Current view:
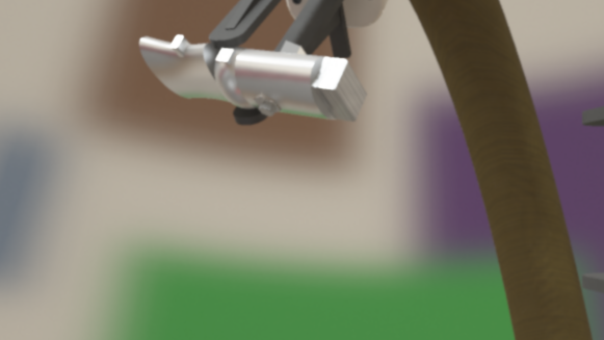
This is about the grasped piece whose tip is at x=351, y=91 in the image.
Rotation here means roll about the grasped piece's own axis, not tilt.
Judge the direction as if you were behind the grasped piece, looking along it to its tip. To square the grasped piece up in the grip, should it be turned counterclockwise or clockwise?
Counterclockwise

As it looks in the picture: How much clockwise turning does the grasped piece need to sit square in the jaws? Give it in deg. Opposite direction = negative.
+27

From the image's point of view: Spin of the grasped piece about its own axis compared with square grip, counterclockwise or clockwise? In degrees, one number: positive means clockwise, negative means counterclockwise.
-27
